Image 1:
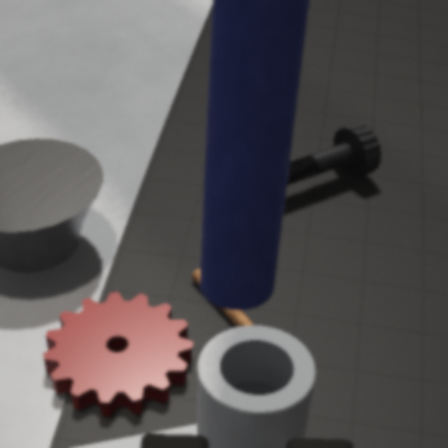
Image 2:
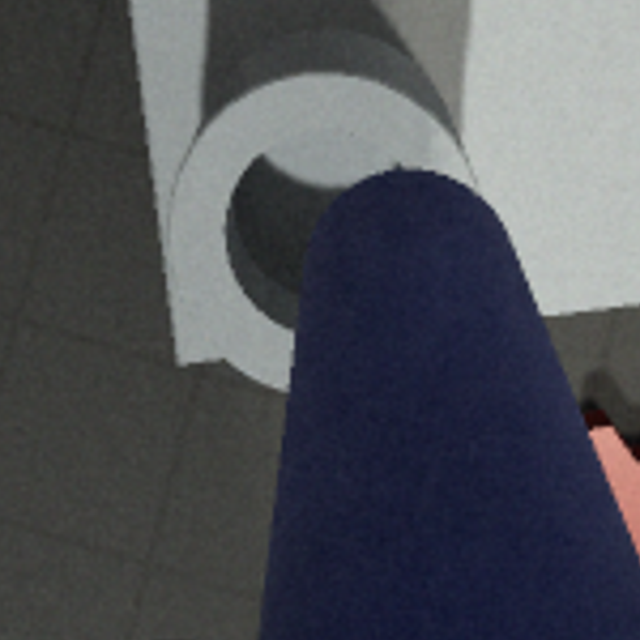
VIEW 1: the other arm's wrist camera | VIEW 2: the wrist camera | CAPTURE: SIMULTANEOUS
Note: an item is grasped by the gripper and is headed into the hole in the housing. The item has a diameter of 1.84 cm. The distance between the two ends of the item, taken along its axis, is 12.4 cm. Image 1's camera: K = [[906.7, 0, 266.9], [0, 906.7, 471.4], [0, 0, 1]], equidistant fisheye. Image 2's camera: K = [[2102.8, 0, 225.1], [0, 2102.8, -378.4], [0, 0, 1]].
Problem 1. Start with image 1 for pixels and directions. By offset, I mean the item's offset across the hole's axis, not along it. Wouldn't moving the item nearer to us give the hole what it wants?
No
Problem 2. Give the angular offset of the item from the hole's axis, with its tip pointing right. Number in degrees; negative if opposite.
-0.5
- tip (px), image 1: [237, 284]
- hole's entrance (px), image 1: [257, 366]
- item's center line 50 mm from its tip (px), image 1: [251, 111]
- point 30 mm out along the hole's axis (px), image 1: [264, 287]
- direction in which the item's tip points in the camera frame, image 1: [-0.08, 0.57, 0.82]
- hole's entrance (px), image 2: [325, 233]
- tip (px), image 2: [410, 278]
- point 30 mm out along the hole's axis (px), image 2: [323, 295]
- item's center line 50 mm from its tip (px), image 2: [431, 438]
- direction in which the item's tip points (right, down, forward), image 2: [0.06, 0.11, 0.99]
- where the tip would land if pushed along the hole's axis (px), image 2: [399, 209]
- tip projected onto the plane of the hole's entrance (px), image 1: [231, 375]
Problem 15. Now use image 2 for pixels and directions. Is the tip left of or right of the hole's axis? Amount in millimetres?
right, 7 mm
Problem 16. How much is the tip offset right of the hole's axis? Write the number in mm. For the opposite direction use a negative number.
7
